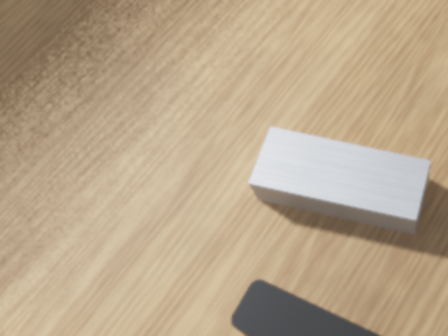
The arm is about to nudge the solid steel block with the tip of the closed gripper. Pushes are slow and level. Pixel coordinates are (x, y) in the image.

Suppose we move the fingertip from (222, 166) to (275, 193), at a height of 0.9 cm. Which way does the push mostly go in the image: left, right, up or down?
right

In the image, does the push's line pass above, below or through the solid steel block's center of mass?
Below it

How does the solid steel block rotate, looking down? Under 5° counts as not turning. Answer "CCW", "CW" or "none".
CCW
